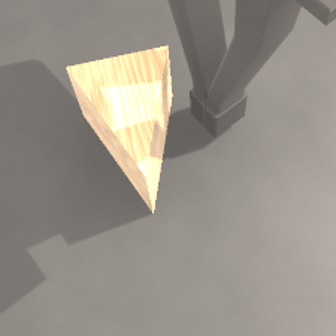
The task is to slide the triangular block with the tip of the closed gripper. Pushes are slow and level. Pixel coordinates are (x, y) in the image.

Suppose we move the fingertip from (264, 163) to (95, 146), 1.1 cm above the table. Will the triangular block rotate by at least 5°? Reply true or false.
true
